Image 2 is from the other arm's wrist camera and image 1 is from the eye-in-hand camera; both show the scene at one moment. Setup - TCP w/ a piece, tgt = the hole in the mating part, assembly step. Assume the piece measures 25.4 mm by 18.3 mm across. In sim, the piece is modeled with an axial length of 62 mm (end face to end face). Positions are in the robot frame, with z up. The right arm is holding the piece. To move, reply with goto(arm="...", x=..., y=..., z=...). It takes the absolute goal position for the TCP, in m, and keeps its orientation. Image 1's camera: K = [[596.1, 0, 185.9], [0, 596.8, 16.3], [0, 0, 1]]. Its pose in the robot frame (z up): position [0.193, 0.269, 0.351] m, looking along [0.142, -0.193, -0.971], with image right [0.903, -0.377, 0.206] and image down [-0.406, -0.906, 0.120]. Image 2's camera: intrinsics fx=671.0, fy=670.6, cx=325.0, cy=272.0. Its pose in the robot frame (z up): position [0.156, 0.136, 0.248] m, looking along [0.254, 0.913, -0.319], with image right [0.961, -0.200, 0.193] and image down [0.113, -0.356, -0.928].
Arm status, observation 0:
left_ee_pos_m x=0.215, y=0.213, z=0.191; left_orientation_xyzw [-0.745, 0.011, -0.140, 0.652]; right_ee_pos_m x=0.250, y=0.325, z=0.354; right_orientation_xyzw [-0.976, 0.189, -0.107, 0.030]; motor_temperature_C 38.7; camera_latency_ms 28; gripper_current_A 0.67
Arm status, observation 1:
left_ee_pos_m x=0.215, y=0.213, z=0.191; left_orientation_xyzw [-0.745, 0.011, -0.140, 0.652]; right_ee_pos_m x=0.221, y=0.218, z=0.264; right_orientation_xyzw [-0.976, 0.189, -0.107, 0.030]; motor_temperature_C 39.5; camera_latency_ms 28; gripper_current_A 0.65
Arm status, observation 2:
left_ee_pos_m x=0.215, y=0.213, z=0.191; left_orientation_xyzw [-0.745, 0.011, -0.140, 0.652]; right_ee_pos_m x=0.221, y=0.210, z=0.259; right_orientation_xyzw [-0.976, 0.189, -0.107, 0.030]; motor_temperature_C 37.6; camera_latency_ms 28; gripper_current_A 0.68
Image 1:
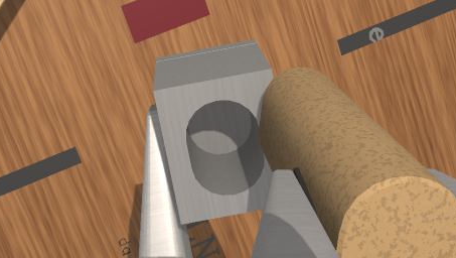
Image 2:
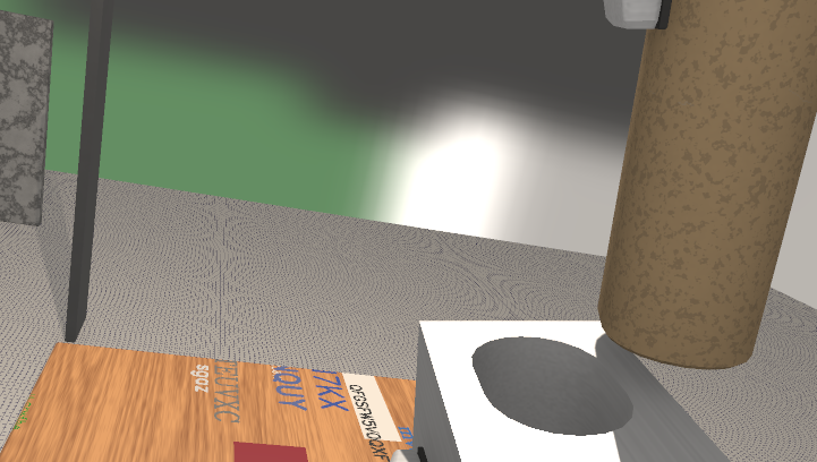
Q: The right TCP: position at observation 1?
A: x=0.221, y=0.218, z=0.264
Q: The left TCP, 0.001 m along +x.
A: goto(arm="left", x=0.216, y=0.213, z=0.191)
